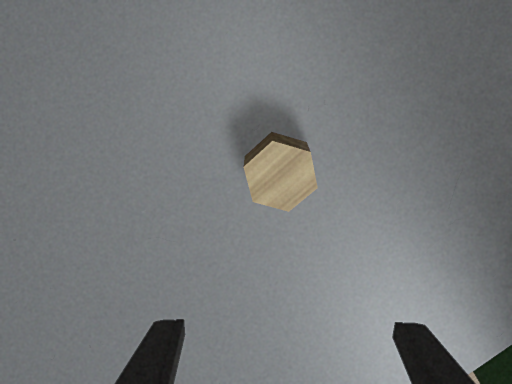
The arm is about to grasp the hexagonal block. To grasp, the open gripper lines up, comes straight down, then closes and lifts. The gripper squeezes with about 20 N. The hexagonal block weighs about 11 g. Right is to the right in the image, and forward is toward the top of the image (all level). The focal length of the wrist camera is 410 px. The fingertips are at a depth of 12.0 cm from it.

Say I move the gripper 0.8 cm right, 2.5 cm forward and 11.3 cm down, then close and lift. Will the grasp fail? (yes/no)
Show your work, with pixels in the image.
Open fingertips: [232, 138] and [349, 140]
Their height above the table: 0.7 cm
Way in: clear.
The fingers overlap it by 1.1 cm from their tips.
They only catch its edge, so the first finger pushes it aside.
Answer: yes

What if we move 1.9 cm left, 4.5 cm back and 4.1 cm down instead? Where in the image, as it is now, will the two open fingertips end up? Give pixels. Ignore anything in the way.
[162, 343] and [304, 344]

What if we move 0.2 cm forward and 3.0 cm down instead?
[198, 262] and [368, 264]
